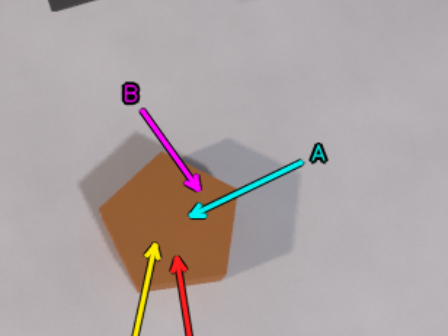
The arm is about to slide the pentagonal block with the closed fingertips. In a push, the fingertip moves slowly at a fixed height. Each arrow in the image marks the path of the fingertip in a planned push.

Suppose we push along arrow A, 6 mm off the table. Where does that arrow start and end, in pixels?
From [301, 162] to [191, 215]

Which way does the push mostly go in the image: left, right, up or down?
left

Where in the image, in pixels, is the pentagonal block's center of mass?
[171, 226]

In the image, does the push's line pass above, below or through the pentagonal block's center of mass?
Through it

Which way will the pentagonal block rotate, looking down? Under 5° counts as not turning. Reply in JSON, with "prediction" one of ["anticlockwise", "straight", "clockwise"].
{"prediction": "straight"}
